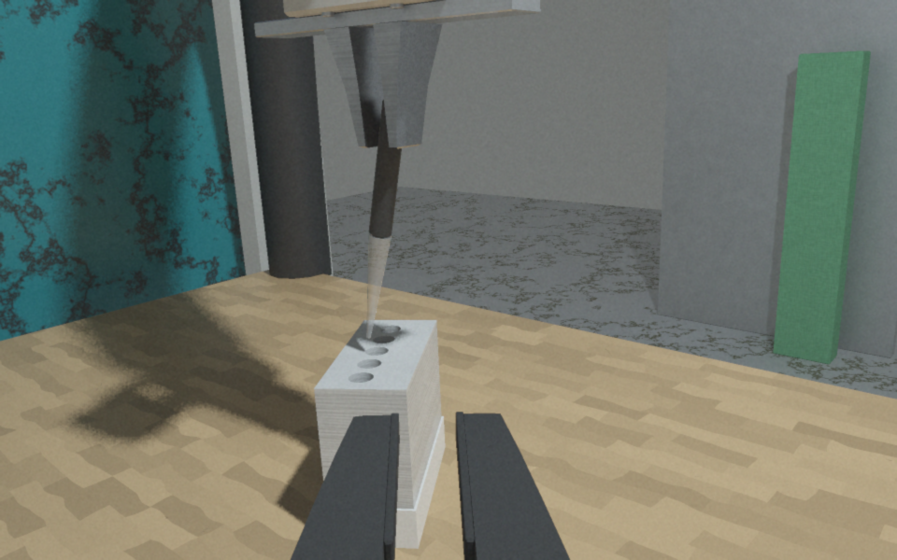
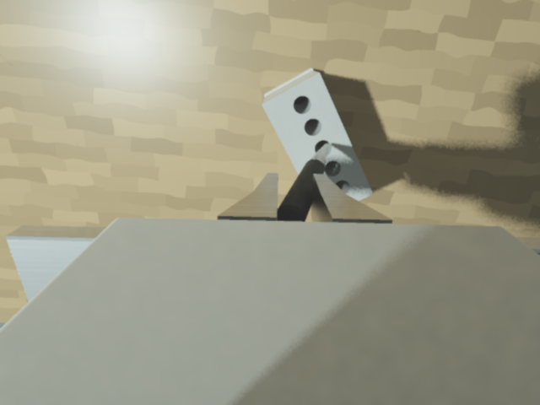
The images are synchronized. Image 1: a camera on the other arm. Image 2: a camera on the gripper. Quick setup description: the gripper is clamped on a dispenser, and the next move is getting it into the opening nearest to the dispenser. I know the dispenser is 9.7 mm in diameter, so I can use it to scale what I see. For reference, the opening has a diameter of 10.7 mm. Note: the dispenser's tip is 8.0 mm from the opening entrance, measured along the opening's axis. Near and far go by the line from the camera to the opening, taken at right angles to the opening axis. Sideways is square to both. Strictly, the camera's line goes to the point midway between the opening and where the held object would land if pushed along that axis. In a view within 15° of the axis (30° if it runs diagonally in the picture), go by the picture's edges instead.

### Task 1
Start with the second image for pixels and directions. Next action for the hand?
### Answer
Swing the dispenser's rear end 11° to the right and 7° further from the camera, pivoting on its leading end. Shift the dispenser 3 mm to the left and 3 mm further from the camera. Then guide it straight in.
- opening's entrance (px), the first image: (376, 351)
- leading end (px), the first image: (368, 337)
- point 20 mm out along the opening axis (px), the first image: (373, 309)
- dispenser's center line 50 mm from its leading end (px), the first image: (380, 233)
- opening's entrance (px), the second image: (323, 148)
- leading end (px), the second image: (326, 145)
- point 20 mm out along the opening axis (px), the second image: (327, 156)
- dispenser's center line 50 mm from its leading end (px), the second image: (314, 168)
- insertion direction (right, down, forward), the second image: [0.02, -0.40, 0.92]
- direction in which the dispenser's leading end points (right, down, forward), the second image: [0.25, -0.38, 0.89]
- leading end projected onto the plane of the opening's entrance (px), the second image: (324, 142)
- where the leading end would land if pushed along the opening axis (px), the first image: (369, 353)
